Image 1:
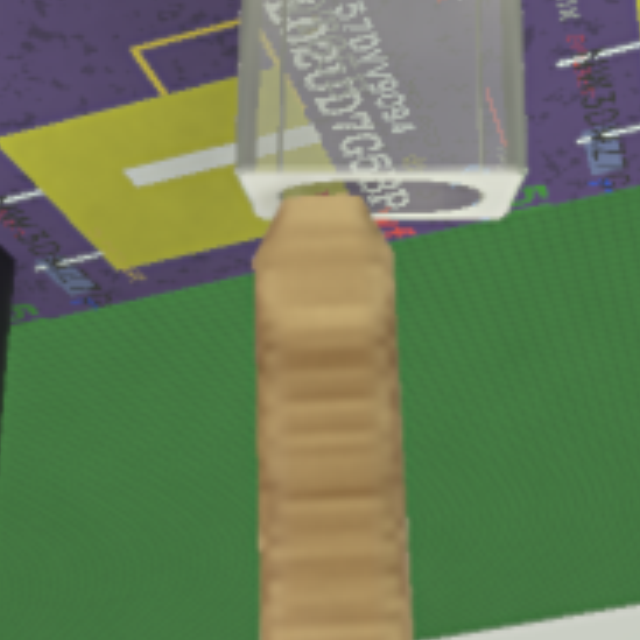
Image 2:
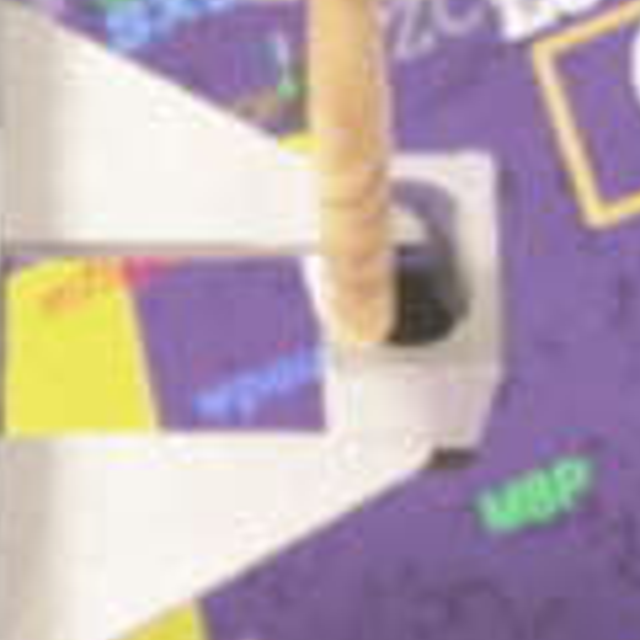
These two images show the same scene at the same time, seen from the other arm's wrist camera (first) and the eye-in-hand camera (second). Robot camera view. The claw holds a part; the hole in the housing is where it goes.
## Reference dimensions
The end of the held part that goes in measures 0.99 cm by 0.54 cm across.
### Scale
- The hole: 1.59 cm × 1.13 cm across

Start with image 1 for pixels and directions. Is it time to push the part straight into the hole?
No. Swing the part's back end 3° left, pivoting on its leading end. Shift the part 4 mm right and 4 mm to the far side. Then slide it straight in.
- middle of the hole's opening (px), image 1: [381, 197]
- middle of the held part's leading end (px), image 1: [321, 201]
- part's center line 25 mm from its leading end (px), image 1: [334, 564]
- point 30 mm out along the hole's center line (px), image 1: [381, 616]
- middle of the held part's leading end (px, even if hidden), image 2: [361, 306]
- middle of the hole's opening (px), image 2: [410, 262]
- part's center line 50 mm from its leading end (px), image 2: [346, 58]
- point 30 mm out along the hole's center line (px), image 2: [420, 146]
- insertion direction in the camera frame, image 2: [0.00, 0.22, 0.98]
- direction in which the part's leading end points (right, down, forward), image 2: [0.02, 0.27, 0.96]
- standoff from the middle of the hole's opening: 1 mm
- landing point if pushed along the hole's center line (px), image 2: [361, 309]
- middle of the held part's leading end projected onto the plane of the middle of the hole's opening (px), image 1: [321, 184]
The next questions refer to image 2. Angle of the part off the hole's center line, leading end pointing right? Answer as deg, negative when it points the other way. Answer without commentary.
+1
